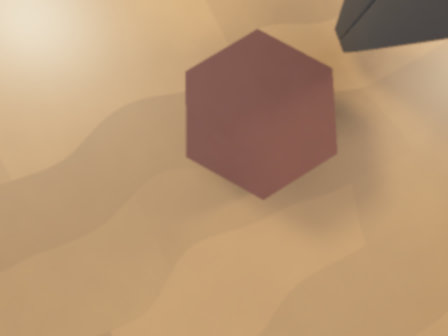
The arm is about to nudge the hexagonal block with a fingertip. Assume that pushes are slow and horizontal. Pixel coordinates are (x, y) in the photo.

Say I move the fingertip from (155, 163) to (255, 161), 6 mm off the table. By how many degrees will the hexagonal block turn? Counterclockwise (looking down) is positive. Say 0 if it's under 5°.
29

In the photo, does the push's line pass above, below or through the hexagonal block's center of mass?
Below it

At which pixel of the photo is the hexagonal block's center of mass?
(256, 117)

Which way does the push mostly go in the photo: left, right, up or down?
right
